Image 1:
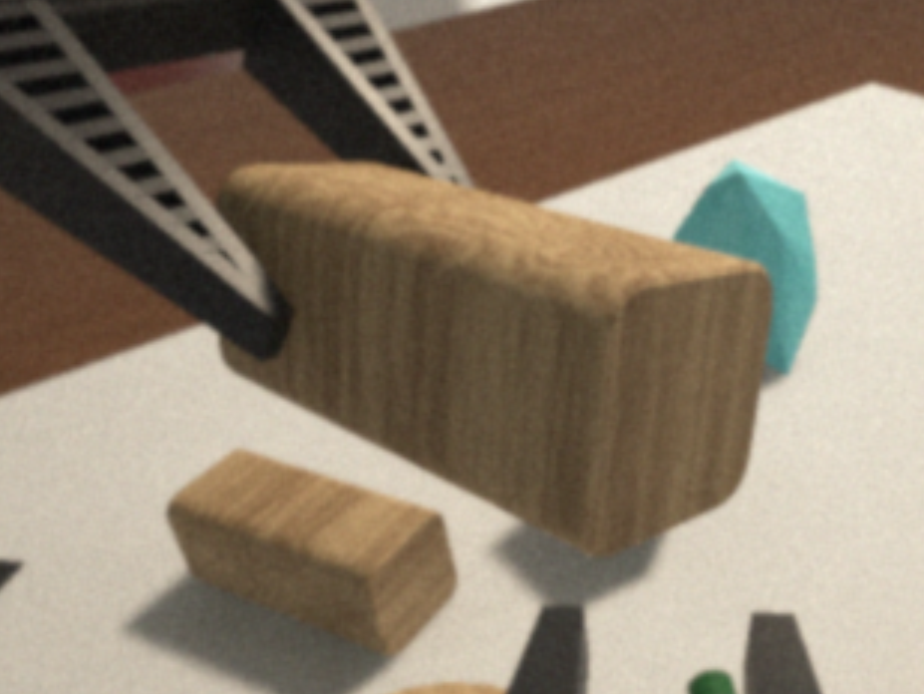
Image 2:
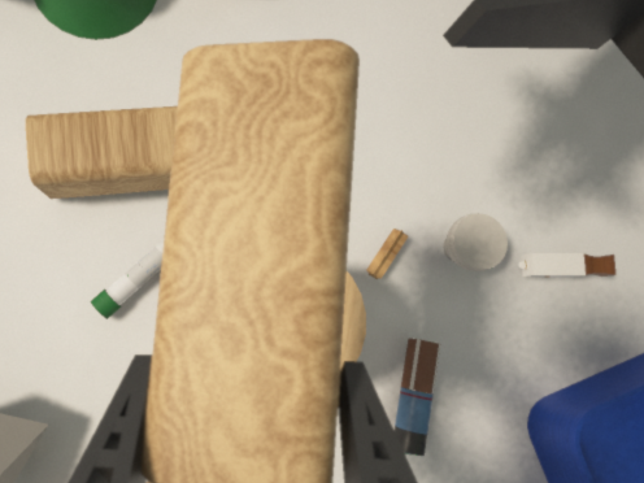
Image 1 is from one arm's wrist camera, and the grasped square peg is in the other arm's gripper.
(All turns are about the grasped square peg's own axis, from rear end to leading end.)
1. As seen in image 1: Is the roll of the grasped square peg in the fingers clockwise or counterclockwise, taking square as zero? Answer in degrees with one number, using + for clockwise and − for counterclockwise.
12
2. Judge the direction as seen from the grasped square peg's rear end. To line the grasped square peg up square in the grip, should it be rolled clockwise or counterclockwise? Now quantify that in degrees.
12° clockwise
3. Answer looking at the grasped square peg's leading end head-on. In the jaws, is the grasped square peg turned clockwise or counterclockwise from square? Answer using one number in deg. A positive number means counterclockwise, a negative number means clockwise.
-12
